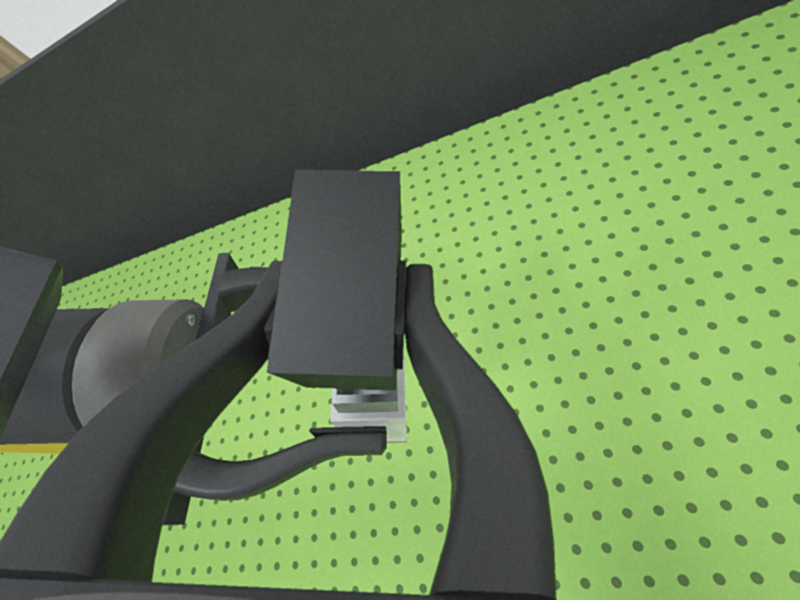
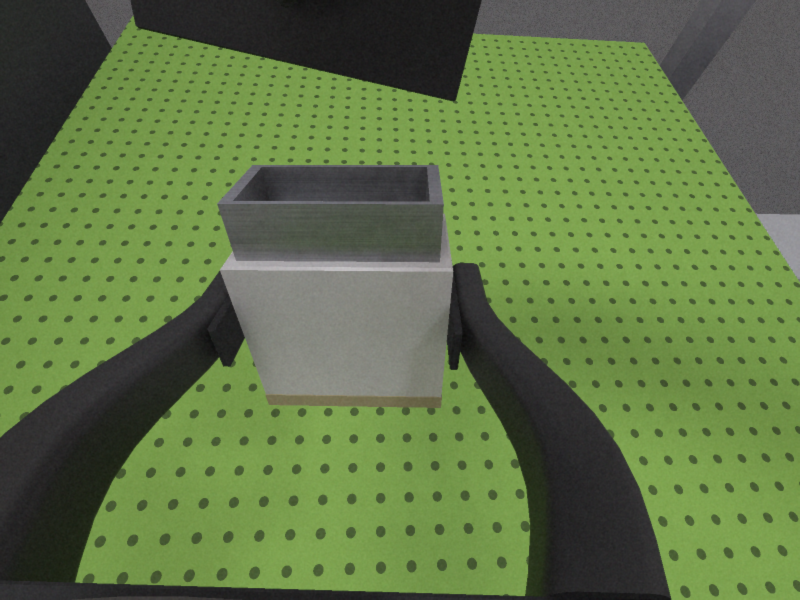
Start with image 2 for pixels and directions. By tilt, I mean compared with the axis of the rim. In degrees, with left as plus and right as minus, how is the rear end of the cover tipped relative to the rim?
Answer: -11°

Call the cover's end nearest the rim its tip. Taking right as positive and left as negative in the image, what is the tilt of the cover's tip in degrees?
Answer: -11°

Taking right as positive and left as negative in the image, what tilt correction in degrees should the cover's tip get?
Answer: 11°

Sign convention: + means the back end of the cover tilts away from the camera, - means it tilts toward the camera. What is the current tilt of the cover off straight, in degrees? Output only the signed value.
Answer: -3

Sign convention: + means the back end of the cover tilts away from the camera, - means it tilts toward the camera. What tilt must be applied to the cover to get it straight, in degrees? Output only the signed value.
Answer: +3

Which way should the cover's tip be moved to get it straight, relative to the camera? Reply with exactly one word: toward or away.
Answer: toward
